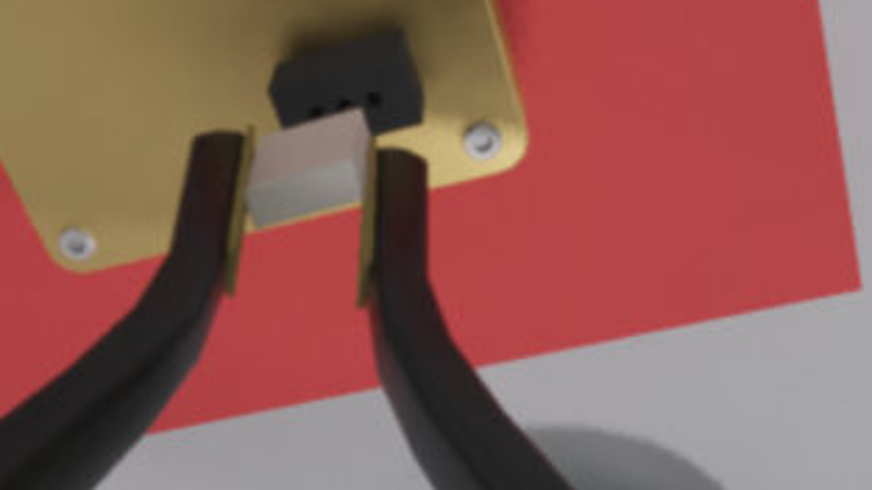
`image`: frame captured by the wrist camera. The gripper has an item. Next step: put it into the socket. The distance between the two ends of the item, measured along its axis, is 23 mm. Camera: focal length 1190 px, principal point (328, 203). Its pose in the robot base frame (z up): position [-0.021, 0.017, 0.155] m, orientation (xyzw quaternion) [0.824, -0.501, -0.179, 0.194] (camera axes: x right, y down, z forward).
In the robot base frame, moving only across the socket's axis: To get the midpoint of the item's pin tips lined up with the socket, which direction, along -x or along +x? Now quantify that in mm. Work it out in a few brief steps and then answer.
Move right ≈ 2.1 mm, along [0.25, -0.97, 0.00]
Move farther from the camera ≈ -1.5 mm, along [-0.97, -0.25, 0.00]
x: 2.1 × 0.25 + -1.5 × -0.97 = 2.0 mm
Answer: 2.0 mm +x
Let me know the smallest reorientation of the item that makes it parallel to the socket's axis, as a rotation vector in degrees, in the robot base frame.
[3, -7, 0]
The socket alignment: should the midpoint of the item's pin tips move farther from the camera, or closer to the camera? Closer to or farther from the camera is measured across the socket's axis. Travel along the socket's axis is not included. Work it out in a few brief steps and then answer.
Tip at (324, 119), socket at (344, 107)
Gap along the axis ≈ 1.1 mm
Pushed straight in, it lands at (325, 115)
Its miss has a component of 11.5 px farther from the camera
Scale that way ≈ 7.66 px/mm
Offset = 11.5 / 7.66 = 1.5 mm
Answer: closer
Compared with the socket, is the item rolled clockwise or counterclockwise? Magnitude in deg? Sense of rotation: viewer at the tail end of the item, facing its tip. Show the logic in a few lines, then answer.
Across its tip, its midline runs from (290, 128) to (357, 109)
Matched to the socket, that would run from (290, 128) to (357, 109)
So it's rolled about 0°
Answer: 0 deg
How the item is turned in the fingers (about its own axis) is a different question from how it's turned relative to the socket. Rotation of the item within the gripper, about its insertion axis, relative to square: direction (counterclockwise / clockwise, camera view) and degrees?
counterclockwise, 24°
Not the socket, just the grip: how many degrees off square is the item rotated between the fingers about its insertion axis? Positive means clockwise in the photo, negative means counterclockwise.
-24°
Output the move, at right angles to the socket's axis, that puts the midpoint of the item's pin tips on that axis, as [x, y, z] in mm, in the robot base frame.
[2.0, -1.6, 0.0]
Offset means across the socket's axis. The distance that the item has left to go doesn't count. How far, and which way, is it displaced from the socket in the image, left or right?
2.1 mm left
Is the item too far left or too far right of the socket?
left
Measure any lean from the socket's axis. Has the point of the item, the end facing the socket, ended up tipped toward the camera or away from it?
Away from it
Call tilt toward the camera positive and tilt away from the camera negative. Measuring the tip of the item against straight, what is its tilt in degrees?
-7°
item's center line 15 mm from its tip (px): (310, 165)
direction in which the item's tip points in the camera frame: [0.09, -0.39, 0.92]
